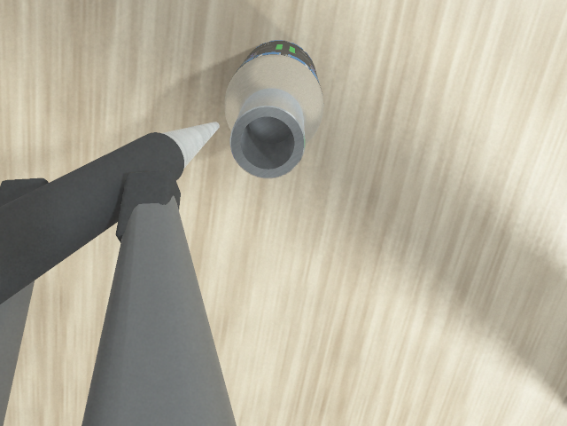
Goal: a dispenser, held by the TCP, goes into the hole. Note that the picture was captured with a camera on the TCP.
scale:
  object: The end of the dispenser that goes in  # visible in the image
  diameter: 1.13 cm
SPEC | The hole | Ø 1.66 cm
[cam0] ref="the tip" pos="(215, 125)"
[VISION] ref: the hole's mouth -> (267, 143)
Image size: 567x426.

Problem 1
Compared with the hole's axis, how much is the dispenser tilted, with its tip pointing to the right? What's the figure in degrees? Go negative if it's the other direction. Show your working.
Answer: Tip at (215, 125)
50 mm back along its center line: (114, 185)
If it were straight, that would be at (181, 183)
The difference has a component of 70.9 px to the left
At about 4.88 px/mm, that's 70.9 / 4.88 = 14.5 mm
Its rear end leans asin(14.5 / 50) = 17° that way, so its tip points to the right
=> 17

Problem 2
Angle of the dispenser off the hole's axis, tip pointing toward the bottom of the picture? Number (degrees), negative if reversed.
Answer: -2

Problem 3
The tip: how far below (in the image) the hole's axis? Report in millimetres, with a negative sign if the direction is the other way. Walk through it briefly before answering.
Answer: Tip at (215, 125), hole at (267, 143)
Gap along the axis ≈ 7.5 mm
Pushed straight in, it lands at (219, 119)
Its miss has a component of 23.4 px toward the top of the picture
Scale that way ≈ 3.24 px/mm
Offset = 23.4 / 3.24 = 7.2 mm
=> -7.2

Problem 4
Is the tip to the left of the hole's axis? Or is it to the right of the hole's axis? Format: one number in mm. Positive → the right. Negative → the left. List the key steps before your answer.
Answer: Tip at (215, 125), hole at (267, 143)
Gap along the axis ≈ 7.5 mm
Pushed straight in, it lands at (219, 119)
Its miss has a component of 47.7 px to the left
Scale that way ≈ 3.28 px/mm
Offset = 47.7 / 3.28 = 14.5 mm
=> -14.5
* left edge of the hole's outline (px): (240, 143)
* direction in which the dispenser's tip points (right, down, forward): [0.31, -0.39, 0.87]
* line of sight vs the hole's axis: 15°
